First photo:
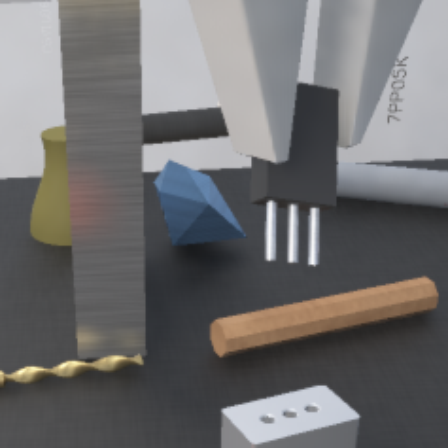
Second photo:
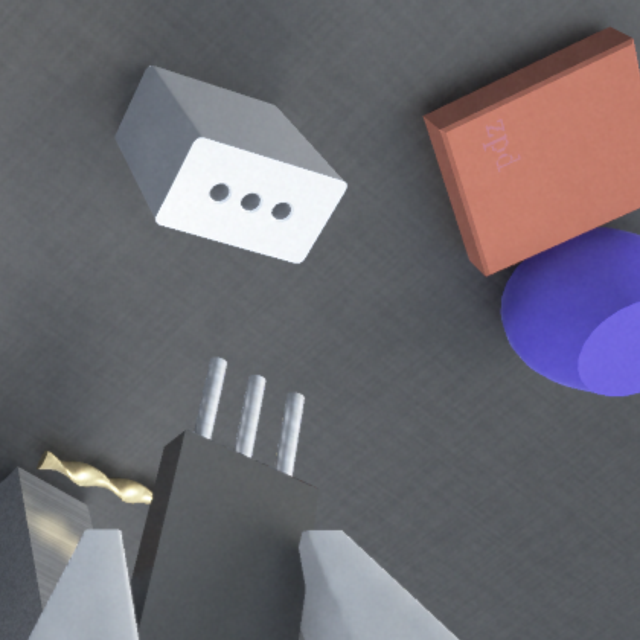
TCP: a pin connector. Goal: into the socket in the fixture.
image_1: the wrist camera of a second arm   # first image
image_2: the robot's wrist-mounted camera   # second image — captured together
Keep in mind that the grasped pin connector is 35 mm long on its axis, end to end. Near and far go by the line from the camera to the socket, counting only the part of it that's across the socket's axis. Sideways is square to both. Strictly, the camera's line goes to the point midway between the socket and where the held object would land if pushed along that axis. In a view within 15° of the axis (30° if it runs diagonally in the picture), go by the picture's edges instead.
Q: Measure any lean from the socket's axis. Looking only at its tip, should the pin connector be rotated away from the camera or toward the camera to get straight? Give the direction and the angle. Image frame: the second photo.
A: Away from the camera, 7°

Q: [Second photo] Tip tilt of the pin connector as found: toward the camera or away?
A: As found, the tip is tilted 7° toward the camera.

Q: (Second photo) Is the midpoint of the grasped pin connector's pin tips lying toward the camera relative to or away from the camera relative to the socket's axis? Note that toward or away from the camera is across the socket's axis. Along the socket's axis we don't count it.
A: Away

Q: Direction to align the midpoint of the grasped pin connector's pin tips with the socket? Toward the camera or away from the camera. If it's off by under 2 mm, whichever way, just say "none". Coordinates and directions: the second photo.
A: Toward

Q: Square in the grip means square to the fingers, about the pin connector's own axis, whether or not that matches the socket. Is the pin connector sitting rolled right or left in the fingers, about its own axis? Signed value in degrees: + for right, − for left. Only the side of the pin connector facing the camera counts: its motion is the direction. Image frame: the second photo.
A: 15

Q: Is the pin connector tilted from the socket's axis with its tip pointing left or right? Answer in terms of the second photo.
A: Right

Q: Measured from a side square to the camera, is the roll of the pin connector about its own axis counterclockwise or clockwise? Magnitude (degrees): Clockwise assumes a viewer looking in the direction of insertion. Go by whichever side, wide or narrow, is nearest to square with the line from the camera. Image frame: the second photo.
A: Clockwise, 22°

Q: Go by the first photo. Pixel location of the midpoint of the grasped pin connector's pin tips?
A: (292, 262)

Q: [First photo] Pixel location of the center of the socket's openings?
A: (290, 413)

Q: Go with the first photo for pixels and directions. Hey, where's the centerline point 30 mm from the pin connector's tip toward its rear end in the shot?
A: (295, 114)

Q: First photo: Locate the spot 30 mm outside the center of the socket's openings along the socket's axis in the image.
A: (299, 278)

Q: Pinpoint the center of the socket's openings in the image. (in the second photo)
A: (251, 203)

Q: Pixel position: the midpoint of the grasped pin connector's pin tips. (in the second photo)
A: (257, 379)

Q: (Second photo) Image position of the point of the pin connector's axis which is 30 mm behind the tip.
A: (208, 629)

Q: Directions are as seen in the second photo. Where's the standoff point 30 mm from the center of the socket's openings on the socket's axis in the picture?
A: (339, 328)

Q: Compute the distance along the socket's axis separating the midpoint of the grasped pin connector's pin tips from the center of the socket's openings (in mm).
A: 28.2 mm

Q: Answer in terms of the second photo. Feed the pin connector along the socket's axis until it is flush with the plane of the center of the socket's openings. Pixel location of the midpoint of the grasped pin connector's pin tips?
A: (190, 254)

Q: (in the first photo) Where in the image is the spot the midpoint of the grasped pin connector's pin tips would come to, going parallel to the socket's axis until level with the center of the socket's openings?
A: (284, 384)

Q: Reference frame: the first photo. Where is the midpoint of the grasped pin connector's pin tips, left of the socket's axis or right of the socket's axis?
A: Left

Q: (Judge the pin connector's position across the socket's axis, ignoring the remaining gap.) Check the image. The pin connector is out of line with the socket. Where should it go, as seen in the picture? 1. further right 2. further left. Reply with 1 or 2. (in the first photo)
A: 1
